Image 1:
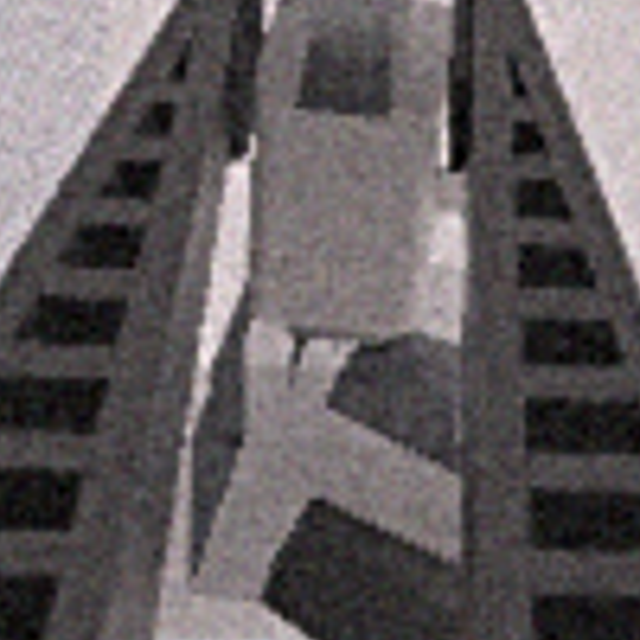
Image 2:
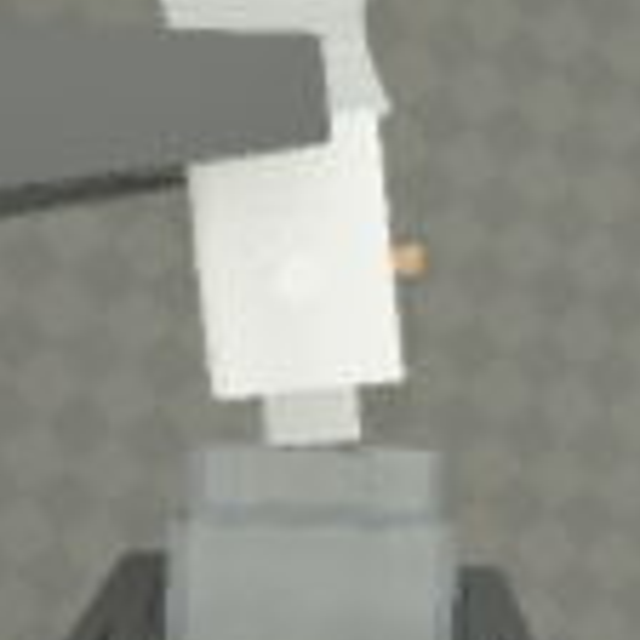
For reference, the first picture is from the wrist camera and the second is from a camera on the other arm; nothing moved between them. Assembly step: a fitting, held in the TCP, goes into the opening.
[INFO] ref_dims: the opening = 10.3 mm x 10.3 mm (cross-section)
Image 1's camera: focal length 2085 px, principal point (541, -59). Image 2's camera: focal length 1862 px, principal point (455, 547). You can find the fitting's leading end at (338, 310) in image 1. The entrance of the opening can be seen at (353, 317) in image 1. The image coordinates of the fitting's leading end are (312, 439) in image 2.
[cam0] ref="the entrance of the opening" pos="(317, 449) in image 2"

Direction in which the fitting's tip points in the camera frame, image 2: [0.10, 0.98, 0.15]

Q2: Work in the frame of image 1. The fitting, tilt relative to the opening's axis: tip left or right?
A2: Left

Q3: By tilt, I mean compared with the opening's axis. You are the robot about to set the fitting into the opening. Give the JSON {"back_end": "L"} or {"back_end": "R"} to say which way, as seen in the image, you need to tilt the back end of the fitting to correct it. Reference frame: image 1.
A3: {"back_end": "L"}
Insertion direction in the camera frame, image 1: [-0.06, 0.93, 0.36]
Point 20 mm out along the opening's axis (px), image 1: (358, 132)
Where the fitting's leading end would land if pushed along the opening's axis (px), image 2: (312, 449)
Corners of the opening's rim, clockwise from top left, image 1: (310, 285), (413, 295), (398, 351), (290, 341)

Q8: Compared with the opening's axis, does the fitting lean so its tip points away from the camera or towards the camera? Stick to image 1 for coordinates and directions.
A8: Away

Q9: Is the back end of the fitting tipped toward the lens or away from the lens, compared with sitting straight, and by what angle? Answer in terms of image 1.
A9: Toward the lens, 9°

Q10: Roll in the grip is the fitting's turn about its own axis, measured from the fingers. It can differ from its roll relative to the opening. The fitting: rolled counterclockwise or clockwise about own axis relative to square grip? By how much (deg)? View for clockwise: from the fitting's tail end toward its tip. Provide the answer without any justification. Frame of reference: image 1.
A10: Clockwise, 4°

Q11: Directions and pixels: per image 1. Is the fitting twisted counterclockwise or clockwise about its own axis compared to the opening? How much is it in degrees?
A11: Counterclockwise, 3°

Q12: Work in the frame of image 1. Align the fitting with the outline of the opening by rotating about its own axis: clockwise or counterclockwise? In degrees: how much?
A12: Clockwise, 3°
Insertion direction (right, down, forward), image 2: [-0.04, 1.00, 0.08]
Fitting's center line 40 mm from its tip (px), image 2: (267, 26)
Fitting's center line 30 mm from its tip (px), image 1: (357, 50)
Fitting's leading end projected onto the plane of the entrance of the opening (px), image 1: (338, 319)
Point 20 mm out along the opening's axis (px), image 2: (325, 245)

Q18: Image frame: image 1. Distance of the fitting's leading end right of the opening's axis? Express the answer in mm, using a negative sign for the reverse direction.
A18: -1.4

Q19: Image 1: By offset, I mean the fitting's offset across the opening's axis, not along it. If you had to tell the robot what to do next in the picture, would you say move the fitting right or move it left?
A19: I'd say move it right.

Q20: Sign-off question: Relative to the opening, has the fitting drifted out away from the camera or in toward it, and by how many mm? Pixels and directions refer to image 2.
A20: Out away from the camera, 1.4 mm
